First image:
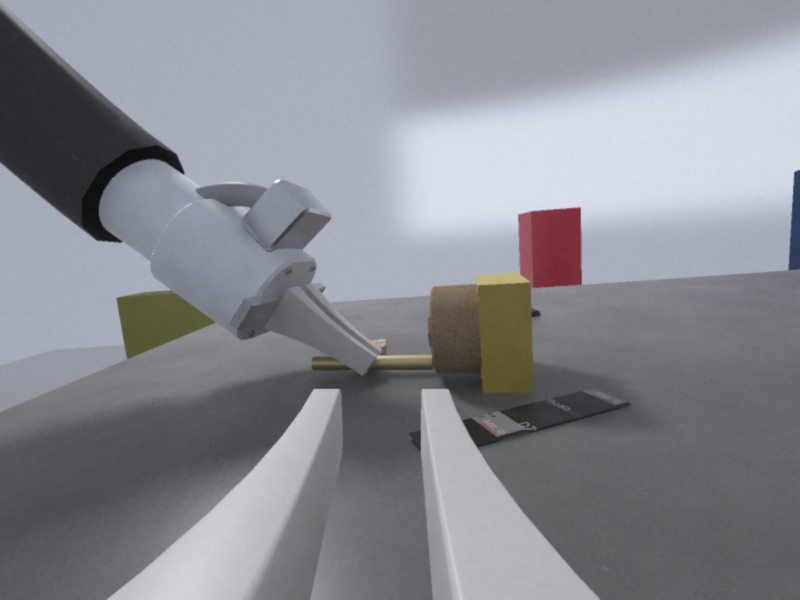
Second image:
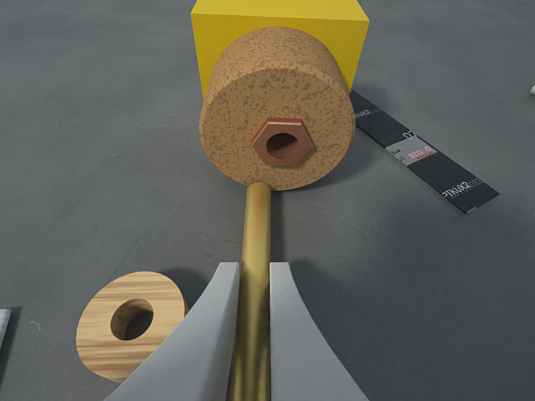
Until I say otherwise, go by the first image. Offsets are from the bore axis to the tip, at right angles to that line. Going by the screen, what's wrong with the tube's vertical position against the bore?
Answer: It's low
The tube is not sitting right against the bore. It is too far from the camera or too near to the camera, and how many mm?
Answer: Too far from the camera, by 11.7 mm.
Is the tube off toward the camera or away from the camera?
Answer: away from the camera
